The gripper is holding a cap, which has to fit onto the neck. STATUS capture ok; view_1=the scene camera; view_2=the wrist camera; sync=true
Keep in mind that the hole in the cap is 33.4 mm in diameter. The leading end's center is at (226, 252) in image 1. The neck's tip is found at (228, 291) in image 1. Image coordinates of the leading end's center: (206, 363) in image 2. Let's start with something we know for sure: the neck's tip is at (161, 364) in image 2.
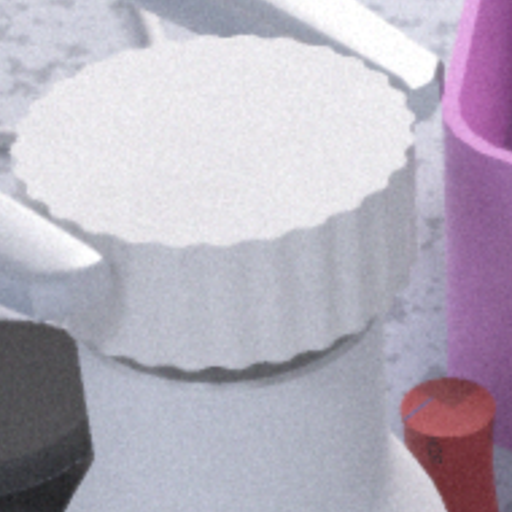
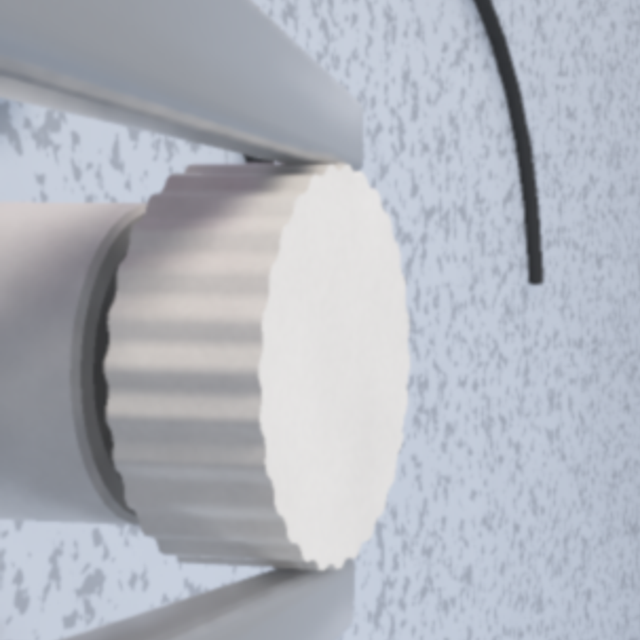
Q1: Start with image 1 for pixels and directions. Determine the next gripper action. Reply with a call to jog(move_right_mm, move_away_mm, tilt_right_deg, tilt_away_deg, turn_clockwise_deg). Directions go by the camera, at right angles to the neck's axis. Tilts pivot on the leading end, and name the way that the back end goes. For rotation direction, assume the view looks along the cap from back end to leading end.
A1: jog(-0.2, -0.2, 0, 0, 0)
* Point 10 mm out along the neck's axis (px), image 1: (220, 209)
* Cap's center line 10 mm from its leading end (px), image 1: (218, 168)
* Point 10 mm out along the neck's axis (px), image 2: (257, 367)
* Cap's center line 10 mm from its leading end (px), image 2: (303, 365)
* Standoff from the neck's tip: 4.7 mm
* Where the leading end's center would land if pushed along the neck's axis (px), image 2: (161, 361)
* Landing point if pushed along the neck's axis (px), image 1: (230, 290)
